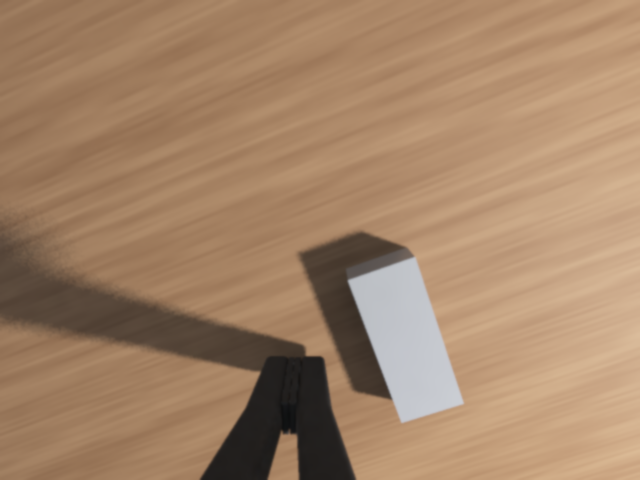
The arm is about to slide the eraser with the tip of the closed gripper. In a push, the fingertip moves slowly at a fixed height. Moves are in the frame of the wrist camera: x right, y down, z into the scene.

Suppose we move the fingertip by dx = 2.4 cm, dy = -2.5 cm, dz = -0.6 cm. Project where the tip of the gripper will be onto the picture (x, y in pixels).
(372, 293)

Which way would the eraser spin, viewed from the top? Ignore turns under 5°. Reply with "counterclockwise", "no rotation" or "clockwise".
clockwise

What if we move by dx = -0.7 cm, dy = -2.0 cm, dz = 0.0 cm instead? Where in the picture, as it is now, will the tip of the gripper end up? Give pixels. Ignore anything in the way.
(275, 307)

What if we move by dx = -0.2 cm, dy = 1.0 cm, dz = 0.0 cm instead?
(288, 400)

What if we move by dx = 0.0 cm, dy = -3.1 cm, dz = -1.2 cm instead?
(292, 278)
